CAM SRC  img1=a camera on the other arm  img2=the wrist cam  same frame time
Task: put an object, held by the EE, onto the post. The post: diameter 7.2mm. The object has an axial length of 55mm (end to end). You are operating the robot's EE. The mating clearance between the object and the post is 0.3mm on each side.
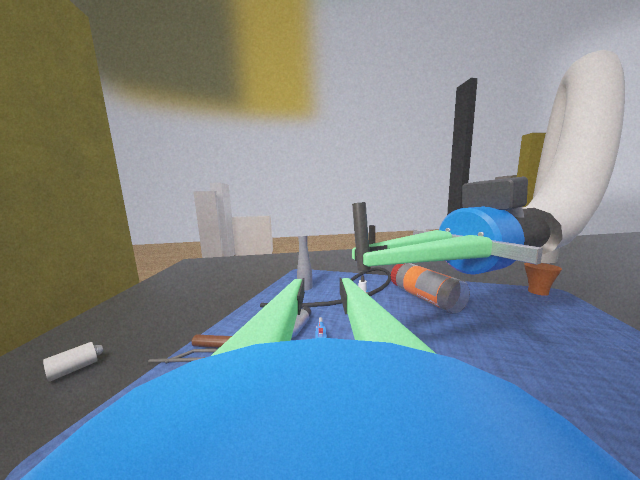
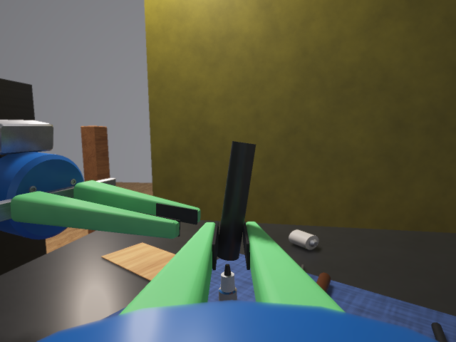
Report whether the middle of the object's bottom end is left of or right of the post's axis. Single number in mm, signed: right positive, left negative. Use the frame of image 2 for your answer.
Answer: 0.1

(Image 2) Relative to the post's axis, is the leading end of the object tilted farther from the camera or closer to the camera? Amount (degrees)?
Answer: 0.0°

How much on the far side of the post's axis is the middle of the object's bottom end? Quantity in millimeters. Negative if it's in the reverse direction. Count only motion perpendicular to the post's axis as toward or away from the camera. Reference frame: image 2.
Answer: -1.3

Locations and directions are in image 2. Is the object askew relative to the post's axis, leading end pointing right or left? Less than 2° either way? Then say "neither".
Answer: left

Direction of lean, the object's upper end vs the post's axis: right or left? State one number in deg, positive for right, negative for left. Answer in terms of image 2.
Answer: 8.9
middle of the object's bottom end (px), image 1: (364, 269)
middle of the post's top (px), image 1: (362, 275)
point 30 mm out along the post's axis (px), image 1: (362, 240)
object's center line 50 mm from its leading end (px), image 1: (359, 209)
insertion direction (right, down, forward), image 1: [0.03, 0.98, 0.18]
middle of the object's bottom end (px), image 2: (227, 256)
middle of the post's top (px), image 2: (227, 264)
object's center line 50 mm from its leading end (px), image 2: (242, 152)
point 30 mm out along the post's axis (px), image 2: (226, 204)
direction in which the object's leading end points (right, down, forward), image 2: [-0.14, 0.98, 0.11]
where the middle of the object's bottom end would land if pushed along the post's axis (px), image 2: (227, 265)
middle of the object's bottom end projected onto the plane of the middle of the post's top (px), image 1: (364, 275)

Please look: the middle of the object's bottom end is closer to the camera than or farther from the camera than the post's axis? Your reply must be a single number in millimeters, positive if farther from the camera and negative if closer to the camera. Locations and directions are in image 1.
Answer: 0.8

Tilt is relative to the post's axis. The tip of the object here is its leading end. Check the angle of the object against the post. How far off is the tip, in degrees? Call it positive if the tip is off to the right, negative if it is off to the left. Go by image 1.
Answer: +4.6°

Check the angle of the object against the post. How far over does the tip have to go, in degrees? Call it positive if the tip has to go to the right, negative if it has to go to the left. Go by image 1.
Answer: -4.6°
